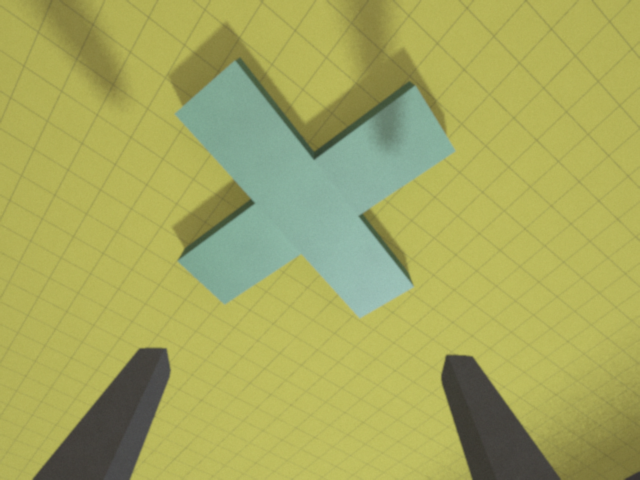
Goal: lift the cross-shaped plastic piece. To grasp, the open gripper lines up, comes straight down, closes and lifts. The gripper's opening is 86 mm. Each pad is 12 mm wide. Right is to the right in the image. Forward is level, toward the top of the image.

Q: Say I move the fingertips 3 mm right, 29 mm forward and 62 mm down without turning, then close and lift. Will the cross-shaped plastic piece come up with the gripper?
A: Yes
